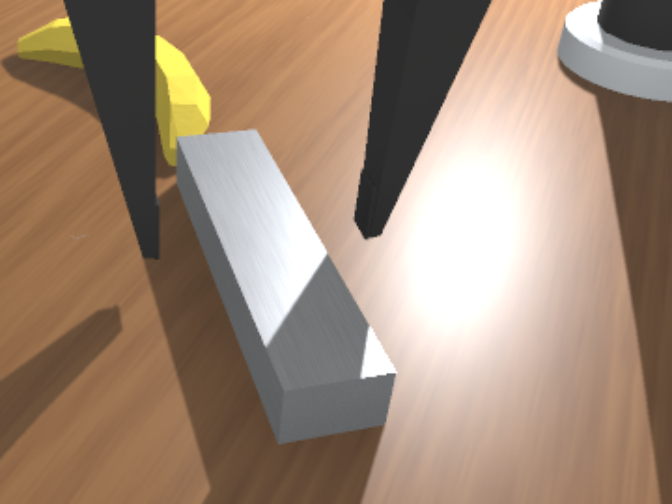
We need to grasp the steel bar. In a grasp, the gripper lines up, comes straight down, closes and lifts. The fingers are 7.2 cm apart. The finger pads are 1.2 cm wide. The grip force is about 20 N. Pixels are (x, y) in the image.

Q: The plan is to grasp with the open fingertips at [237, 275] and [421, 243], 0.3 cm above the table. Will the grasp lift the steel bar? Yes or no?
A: No
